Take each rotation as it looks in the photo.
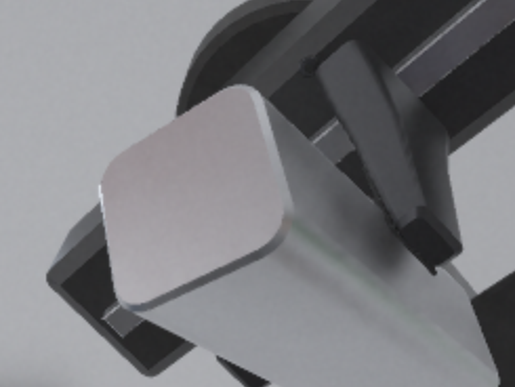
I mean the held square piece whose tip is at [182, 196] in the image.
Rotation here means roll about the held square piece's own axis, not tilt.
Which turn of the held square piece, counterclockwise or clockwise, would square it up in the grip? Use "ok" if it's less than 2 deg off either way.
counterclockwise
